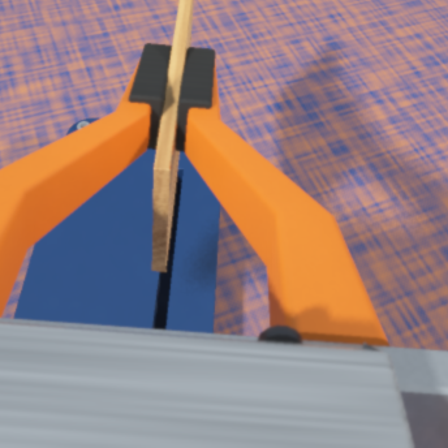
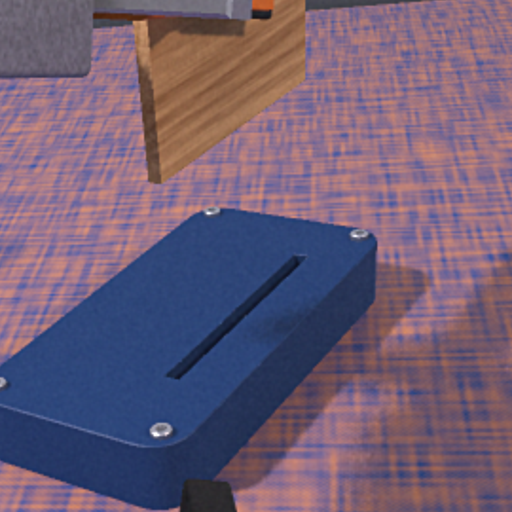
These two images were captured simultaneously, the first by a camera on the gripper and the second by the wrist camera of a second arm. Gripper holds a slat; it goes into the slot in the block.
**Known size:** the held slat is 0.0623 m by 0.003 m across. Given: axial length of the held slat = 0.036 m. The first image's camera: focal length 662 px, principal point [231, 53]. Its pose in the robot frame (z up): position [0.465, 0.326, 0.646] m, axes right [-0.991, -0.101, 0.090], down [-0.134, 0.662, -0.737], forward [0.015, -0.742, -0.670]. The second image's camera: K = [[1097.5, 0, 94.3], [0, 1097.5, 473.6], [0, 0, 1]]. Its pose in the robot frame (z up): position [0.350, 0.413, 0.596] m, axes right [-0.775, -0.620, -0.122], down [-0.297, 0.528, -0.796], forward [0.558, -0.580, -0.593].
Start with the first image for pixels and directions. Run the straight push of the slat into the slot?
Yes. It's lined up and straight, so guide it straight in.
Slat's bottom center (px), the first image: [172, 159]
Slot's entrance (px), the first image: [168, 253]
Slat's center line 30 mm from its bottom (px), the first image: [177, 74]
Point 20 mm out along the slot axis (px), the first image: [169, 214]
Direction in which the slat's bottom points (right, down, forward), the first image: [-0.09, 0.74, 0.67]
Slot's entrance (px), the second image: [241, 311]
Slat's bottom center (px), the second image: [233, 127]
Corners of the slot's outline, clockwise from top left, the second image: [164, 375], [295, 253], [308, 256], [178, 379]
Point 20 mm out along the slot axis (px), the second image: [237, 233]
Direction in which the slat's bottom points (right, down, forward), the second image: [0.12, 0.80, 0.59]
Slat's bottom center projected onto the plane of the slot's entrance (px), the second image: [242, 311]
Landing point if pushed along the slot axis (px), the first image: [168, 252]
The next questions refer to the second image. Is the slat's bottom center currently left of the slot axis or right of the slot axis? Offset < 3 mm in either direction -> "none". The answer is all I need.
none
